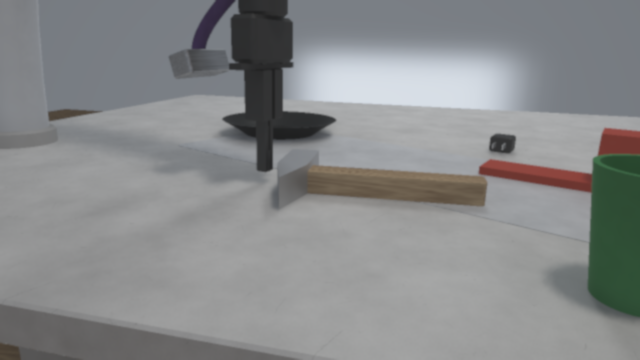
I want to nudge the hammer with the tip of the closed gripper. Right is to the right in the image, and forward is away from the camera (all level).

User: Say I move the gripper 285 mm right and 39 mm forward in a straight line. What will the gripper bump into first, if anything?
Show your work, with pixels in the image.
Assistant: Path of the gripper's tip: (264, 170) to (524, 167)
Height above the table: 12 mm to 12 mm
After 15 mm, a finger hits the hammer at (287, 153).
Answer: The hammer
